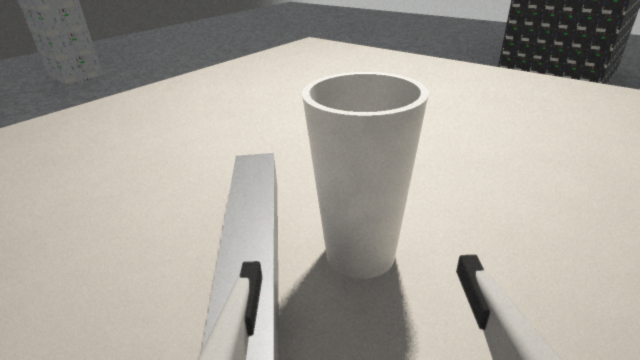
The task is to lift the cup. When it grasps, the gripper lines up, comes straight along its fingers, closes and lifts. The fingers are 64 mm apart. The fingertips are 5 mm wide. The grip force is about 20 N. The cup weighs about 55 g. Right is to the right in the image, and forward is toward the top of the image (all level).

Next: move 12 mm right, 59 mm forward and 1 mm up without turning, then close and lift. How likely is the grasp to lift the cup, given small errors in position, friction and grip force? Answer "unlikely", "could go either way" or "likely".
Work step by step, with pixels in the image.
Open fingertips: [303, 172] and [445, 167]
Their height above the table: 80 mm
Way in: clear.
Between the pads: nothing. They close 5 mm short of it.
Answer: unlikely

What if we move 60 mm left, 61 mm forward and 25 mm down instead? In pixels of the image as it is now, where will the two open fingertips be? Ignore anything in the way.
[162, 219] and [291, 215]

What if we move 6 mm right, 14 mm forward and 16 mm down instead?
[287, 272] and [456, 267]

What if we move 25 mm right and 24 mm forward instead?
[334, 222] and [504, 217]
